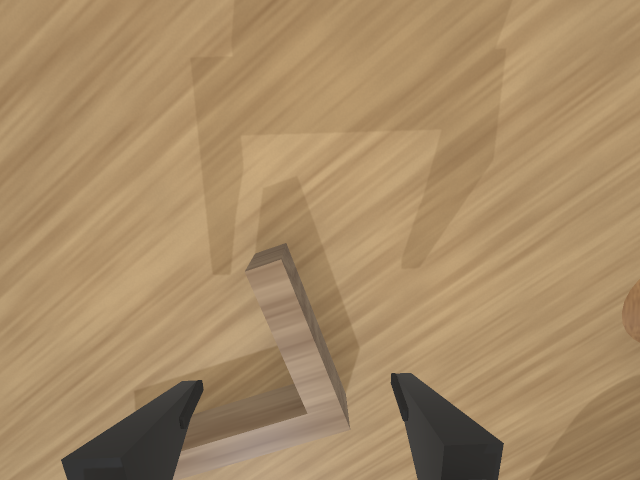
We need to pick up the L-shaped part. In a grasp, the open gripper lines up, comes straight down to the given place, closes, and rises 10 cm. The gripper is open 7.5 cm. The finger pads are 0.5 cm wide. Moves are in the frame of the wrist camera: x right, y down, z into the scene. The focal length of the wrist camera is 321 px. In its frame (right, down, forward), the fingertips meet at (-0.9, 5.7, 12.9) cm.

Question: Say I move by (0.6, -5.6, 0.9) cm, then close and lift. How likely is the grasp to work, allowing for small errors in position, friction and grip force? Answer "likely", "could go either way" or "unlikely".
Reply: could go either way
